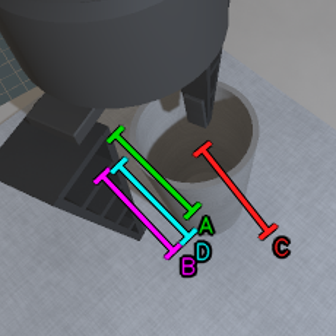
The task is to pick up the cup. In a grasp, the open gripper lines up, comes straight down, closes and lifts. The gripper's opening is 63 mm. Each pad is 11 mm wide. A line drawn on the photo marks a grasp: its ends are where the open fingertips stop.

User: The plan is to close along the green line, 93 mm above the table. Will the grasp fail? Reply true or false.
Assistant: true
